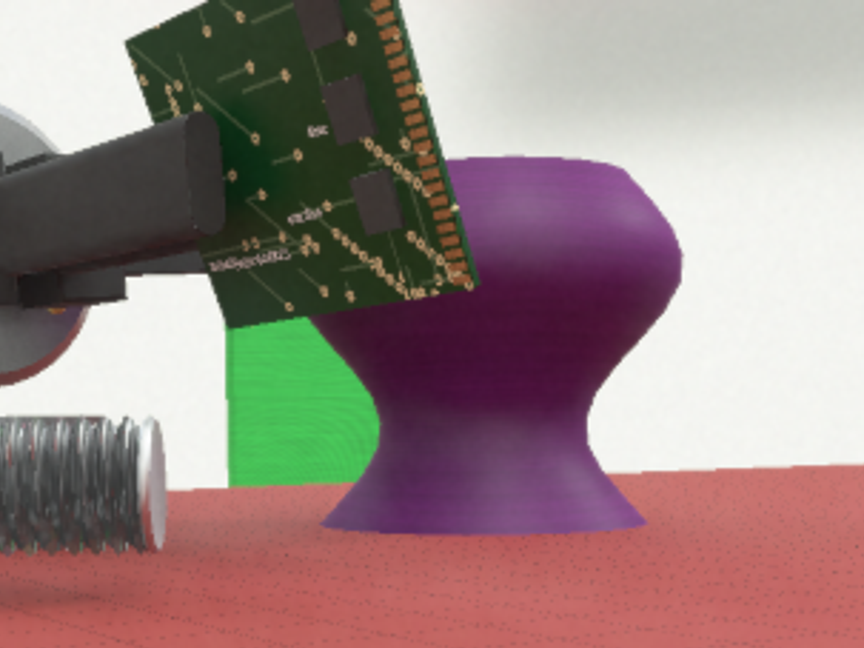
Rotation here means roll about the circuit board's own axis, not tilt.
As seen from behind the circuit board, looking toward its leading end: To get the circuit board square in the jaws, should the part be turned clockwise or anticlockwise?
Anticlockwise
